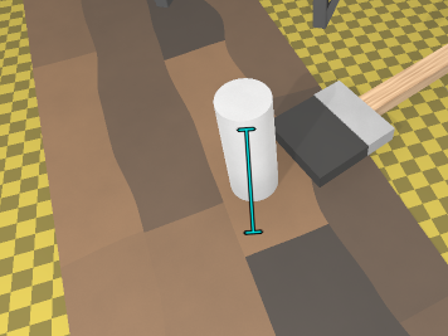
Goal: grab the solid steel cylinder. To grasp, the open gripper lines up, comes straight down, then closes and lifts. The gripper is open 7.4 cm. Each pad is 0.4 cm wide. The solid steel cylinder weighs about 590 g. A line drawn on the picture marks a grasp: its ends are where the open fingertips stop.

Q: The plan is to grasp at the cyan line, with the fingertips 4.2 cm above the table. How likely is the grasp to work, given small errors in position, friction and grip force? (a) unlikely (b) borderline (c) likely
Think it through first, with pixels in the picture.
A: Open fingertips: (246, 129) and (253, 232)
Way in: a finger hits the solid steel cylinder at (234, 84).
Answer: a
